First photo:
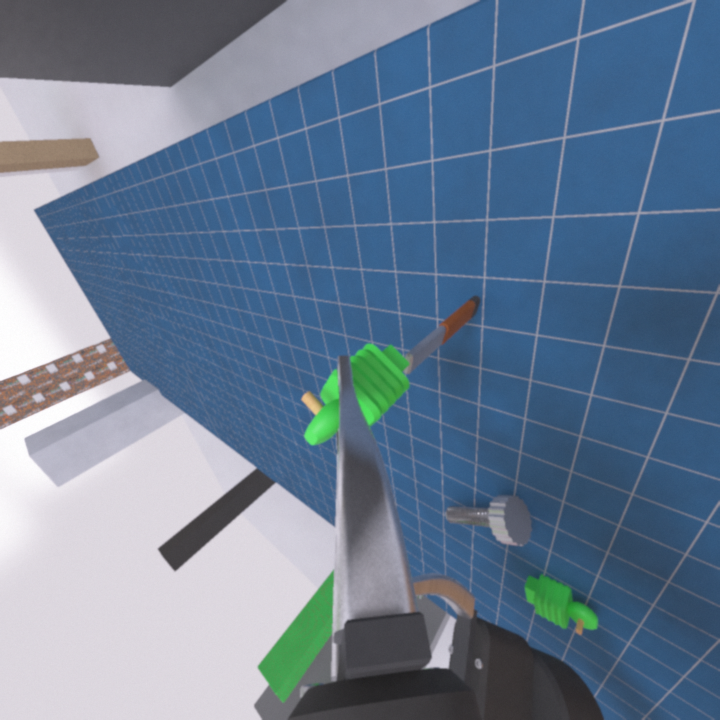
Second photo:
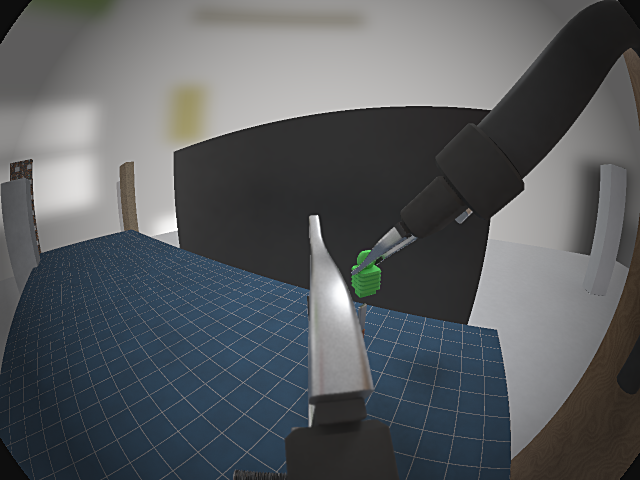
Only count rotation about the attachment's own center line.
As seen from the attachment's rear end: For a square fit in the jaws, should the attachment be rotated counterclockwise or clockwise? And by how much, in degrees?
Counterclockwise, 25°

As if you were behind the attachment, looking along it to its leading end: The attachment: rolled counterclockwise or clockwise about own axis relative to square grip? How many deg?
Clockwise, 25°
